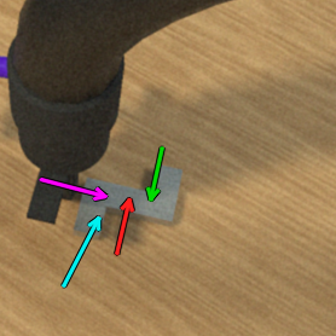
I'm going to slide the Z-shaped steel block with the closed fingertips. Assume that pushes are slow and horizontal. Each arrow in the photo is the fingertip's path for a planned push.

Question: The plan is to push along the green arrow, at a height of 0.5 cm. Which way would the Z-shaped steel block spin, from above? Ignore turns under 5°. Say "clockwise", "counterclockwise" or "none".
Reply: clockwise
